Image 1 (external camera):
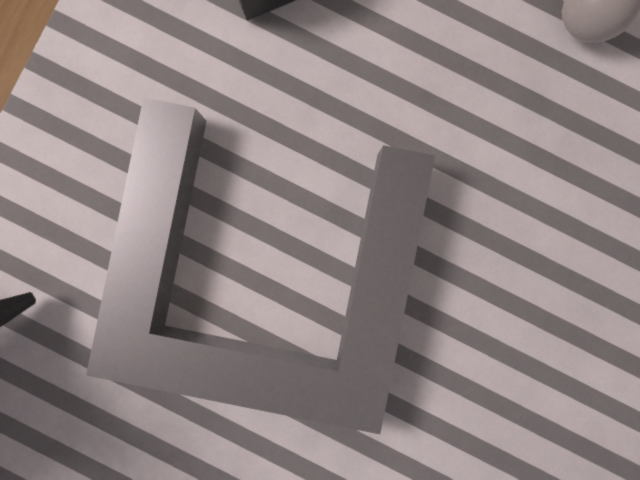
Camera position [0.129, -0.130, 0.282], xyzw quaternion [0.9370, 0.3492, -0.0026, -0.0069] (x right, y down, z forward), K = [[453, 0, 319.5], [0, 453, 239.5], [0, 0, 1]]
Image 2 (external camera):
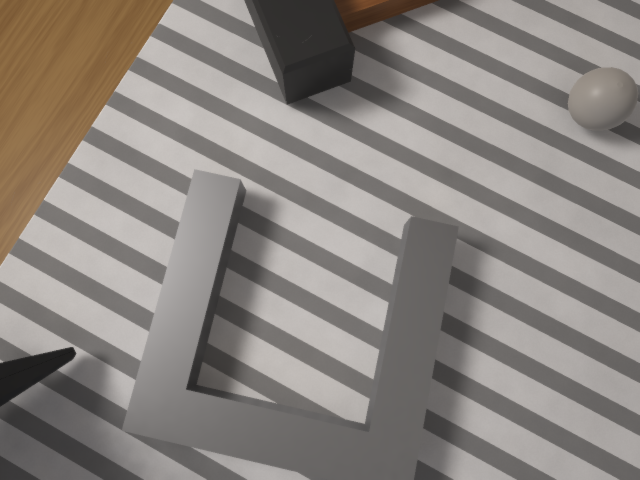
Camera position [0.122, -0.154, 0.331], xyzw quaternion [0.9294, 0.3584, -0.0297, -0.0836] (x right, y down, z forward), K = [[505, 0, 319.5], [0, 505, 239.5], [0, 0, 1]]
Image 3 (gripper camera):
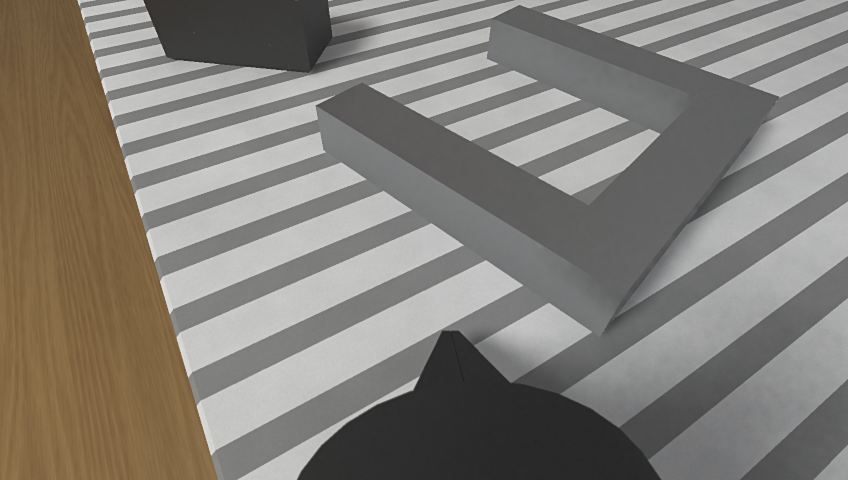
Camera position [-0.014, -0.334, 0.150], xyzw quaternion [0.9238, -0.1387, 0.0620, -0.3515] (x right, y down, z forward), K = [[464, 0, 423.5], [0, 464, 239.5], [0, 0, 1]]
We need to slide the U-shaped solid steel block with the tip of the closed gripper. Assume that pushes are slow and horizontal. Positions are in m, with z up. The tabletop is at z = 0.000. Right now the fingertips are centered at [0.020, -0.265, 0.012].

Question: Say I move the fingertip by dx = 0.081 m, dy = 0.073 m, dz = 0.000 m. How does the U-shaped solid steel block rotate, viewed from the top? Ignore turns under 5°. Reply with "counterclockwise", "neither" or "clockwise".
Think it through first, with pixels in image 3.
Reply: The push goes from [449, 347] to [559, 167].
In image 3, it goes mostly up.
The center of mass is at [576, 137].
The push's line passes through the center of mass.
Pushing up, through the center of mass, slides it with almost no turn.
Answer: neither

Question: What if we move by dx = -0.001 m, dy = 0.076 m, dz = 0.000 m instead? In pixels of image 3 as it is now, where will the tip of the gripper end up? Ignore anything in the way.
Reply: [388, 197]
